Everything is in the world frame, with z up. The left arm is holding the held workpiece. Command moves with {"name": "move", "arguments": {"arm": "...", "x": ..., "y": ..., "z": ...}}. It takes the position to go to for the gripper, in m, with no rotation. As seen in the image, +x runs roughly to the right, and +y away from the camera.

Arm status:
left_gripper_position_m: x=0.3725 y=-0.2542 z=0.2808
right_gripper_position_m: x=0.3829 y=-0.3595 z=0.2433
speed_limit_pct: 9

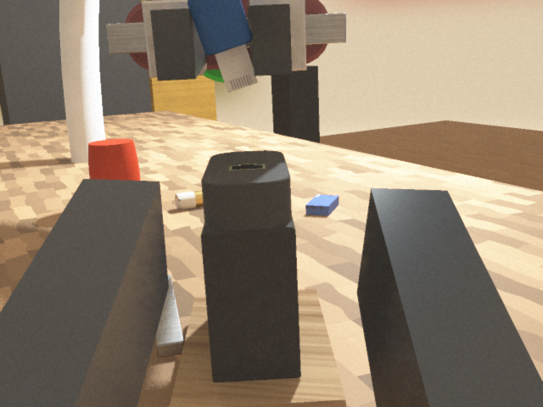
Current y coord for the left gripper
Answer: -0.2542 m

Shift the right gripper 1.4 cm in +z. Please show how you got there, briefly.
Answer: Now at x=0.3829 y=-0.3595 z=0.2433
Move by x=0.0000 y=0.0000 z=0.0140
x: 0.3829 + 0.0000 = 0.3829
y: -0.3595 + 0.0000 = -0.3595
z: 0.2433 + 0.0140 = 0.2573
=> {"name": "move", "arguments": {"arm": "right", "x": 0.3829, "y": -0.3595, "z": 0.2573}}
